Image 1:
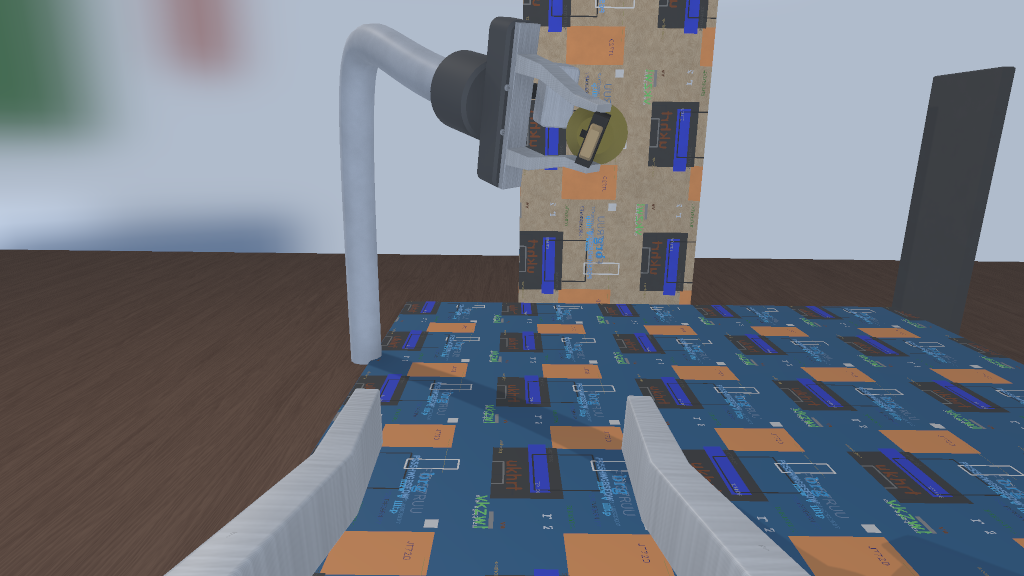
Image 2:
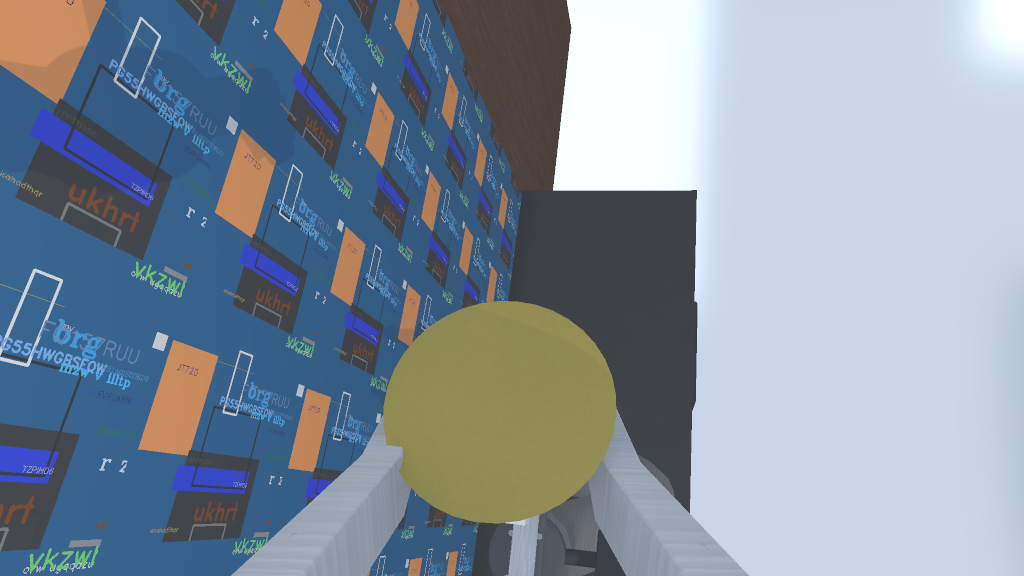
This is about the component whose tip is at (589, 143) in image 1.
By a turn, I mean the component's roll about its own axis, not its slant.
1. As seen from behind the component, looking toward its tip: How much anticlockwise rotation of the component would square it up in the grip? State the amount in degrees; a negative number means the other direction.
-12
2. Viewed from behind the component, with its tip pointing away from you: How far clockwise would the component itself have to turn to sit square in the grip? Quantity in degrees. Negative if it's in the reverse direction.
12
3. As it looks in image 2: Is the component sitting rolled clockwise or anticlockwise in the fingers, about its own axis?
Anticlockwise
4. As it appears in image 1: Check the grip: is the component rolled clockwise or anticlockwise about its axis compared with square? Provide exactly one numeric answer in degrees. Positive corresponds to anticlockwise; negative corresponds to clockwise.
-12
